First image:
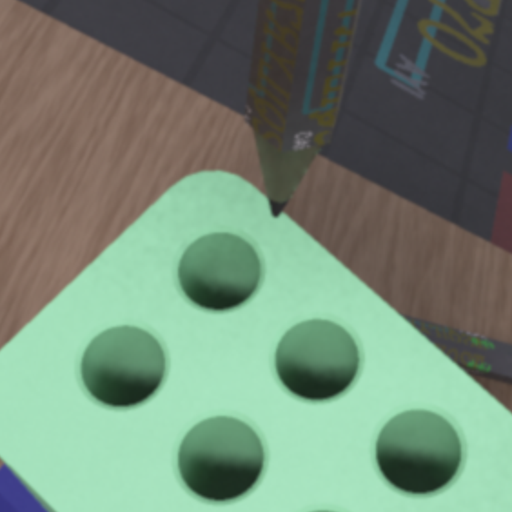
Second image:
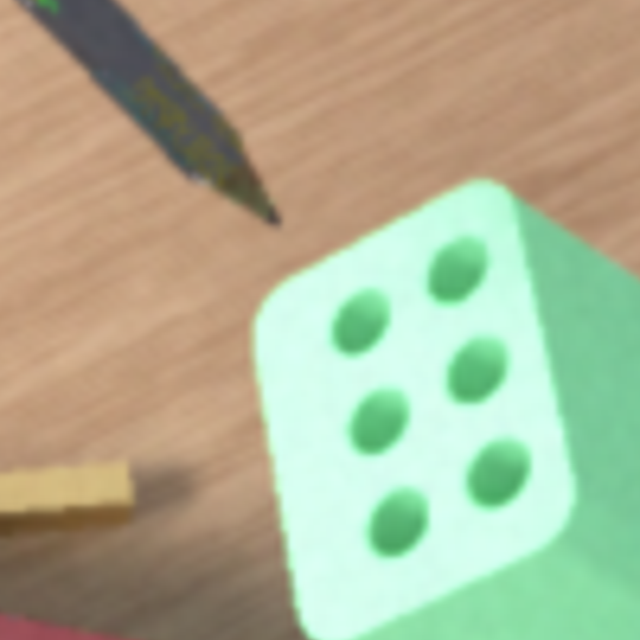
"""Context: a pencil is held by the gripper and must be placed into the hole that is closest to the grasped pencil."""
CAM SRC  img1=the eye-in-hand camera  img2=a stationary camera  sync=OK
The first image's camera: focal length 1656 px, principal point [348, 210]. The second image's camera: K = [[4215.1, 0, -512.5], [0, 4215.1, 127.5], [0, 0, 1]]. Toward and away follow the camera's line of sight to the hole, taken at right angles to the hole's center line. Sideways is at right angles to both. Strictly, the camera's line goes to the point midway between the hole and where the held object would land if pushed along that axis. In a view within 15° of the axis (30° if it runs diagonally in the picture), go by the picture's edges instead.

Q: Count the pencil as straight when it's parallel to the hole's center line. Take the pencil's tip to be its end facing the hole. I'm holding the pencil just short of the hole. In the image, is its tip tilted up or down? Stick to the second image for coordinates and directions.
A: Down

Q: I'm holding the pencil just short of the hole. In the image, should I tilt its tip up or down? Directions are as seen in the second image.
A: Up

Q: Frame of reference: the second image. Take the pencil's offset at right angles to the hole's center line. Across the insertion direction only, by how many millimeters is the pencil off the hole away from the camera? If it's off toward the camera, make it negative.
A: +3.6 mm

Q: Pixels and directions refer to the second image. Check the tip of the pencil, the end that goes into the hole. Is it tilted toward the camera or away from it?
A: Away from it

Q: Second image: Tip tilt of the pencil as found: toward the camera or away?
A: As found, the tip is tilted 6.1° away from the camera.
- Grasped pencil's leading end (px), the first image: [275, 213]
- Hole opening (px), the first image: [316, 357]
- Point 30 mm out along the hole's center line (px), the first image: [311, 279]
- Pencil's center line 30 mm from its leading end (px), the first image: [304, 38]
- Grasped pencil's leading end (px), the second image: [279, 225]
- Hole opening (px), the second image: [475, 367]
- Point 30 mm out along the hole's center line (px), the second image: [344, 286]
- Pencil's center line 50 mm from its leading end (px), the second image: [101, 36]
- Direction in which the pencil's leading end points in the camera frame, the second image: [0.58, 0.50, 0.65]
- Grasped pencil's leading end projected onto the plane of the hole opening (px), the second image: [468, 343]
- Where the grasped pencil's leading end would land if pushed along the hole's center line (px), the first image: [289, 336]

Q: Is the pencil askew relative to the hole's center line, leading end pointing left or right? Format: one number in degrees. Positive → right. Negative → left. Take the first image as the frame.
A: -7.7

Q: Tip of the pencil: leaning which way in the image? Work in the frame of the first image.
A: Left
